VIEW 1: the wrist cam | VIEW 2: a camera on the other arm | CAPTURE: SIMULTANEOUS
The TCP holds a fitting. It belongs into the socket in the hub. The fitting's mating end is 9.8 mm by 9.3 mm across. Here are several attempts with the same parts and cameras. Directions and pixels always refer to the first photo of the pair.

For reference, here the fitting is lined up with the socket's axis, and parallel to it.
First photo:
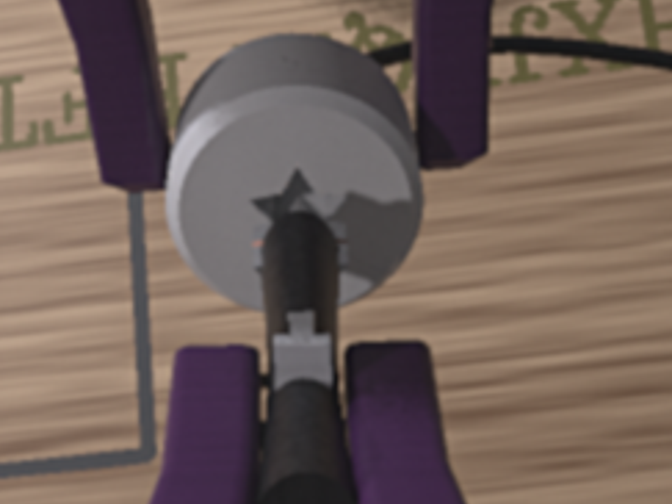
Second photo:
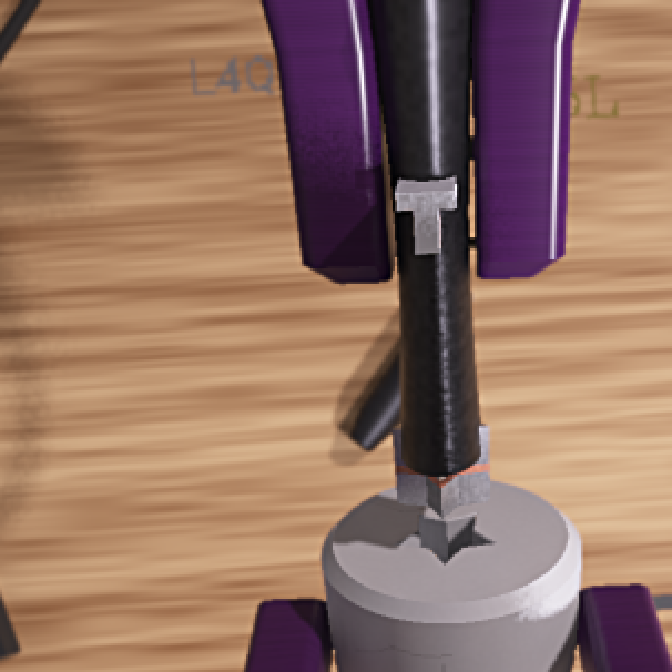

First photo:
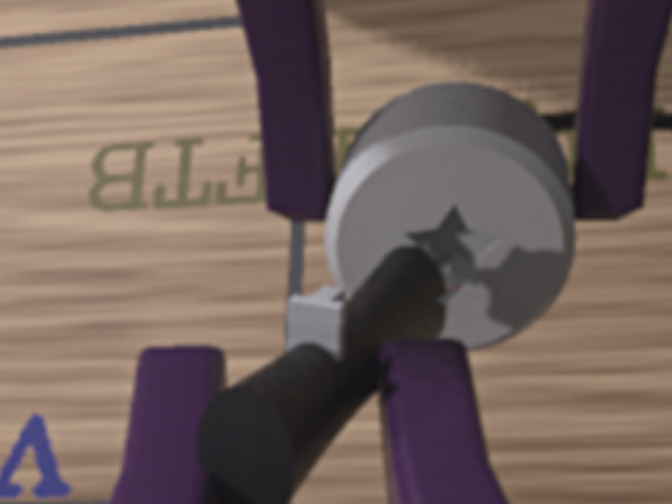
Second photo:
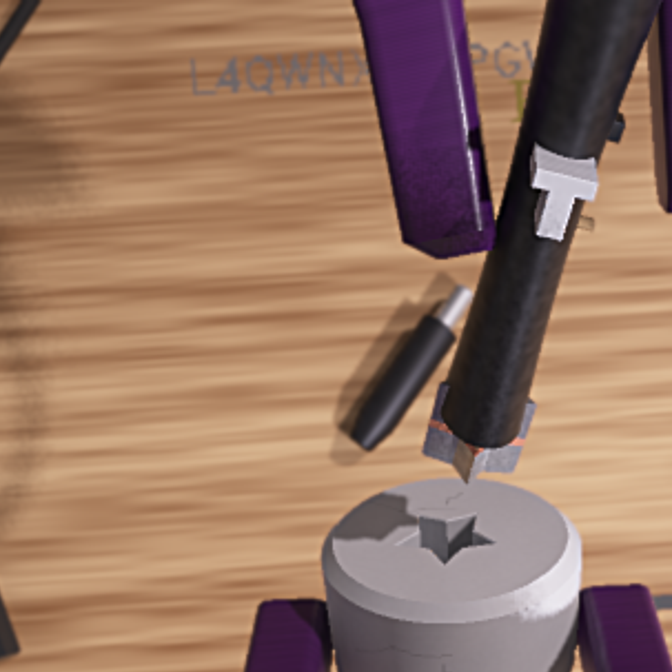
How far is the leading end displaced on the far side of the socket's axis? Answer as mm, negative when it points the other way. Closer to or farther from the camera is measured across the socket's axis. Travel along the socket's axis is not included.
0
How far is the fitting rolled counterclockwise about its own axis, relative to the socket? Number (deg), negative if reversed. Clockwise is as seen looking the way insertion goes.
0
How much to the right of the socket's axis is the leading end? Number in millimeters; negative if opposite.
-3
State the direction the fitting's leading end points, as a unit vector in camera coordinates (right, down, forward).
[0.40, -0.40, 0.82]

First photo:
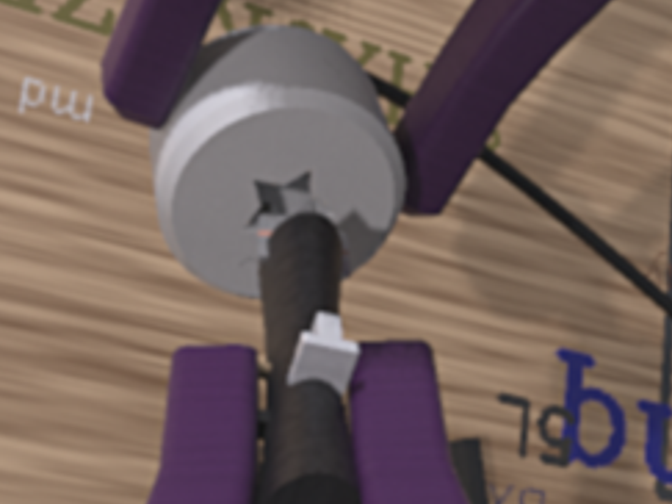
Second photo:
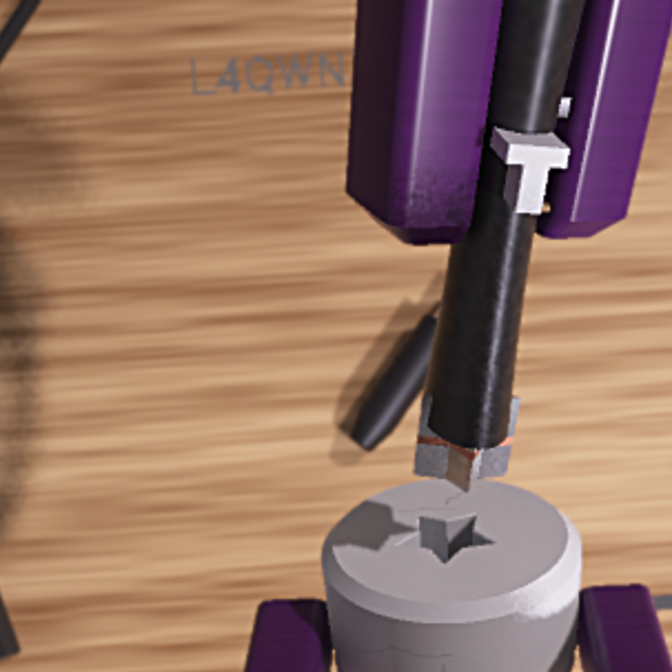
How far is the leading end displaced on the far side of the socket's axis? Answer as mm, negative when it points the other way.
-3
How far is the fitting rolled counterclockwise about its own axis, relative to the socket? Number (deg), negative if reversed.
14
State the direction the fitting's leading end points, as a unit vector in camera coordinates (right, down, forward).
[0.00, -0.64, 0.77]
